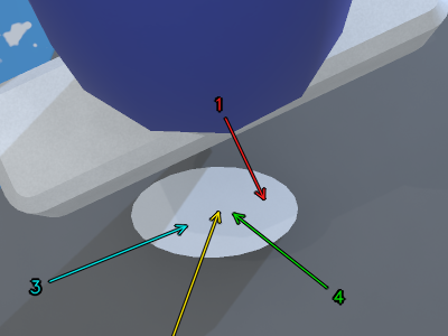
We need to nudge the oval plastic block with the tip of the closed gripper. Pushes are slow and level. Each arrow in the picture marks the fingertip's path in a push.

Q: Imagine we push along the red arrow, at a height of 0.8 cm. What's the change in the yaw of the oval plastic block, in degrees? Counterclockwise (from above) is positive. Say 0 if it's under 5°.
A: -30
